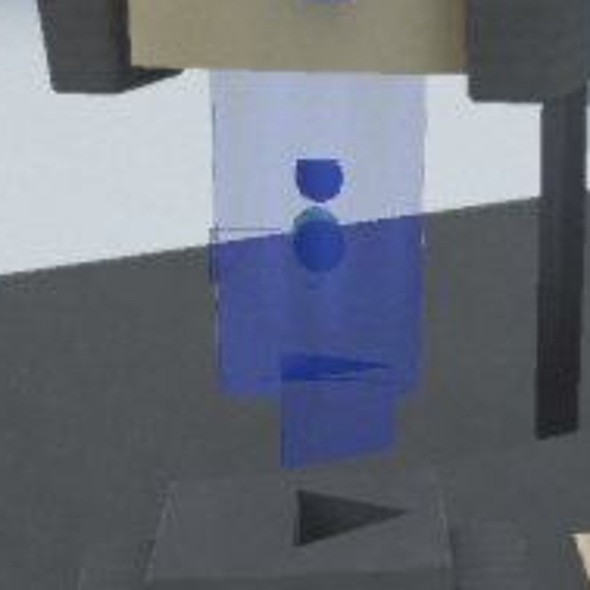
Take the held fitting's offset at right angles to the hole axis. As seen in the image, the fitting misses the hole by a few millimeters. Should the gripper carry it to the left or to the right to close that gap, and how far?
To the right, 1.5 mm
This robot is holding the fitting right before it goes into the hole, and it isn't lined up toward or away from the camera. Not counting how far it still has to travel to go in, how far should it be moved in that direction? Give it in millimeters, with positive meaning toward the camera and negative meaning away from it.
+1.8 mm
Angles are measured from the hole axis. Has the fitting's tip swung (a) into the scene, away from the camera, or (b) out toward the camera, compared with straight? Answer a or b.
b
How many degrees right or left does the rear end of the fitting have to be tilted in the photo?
3° left.
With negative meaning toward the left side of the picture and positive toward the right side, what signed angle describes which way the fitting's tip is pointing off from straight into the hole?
-3°
